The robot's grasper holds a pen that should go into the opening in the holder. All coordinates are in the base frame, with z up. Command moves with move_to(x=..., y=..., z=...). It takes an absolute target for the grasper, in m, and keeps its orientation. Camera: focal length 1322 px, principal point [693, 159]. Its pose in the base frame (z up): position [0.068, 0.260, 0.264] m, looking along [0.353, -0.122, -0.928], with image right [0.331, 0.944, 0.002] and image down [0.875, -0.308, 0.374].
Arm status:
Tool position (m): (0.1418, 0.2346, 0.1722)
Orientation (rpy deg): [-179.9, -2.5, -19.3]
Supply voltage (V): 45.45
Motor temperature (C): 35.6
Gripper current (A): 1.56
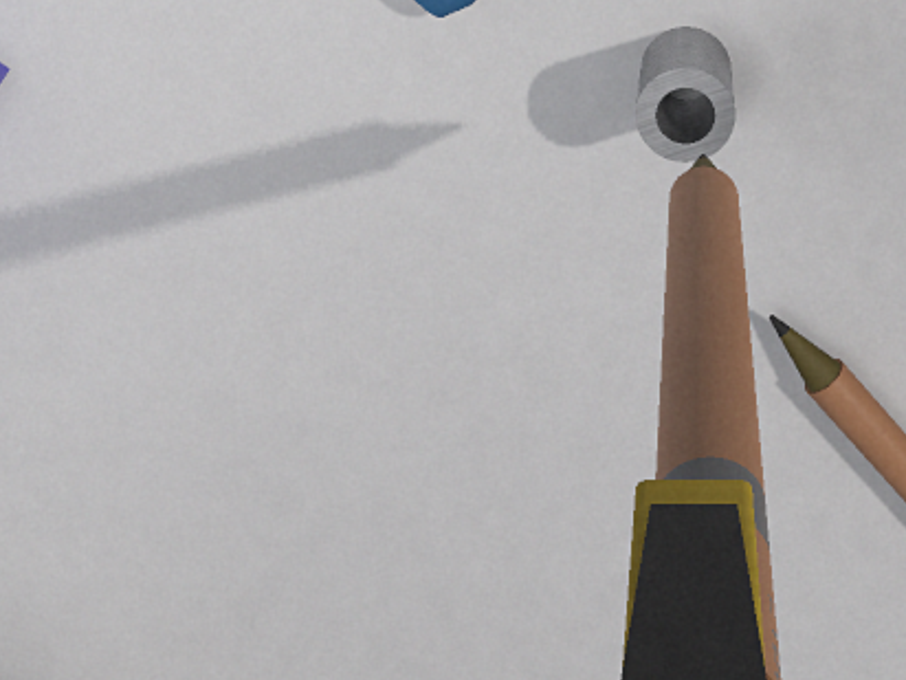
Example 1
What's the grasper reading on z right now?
0.1722
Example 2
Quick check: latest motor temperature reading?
35.6 C
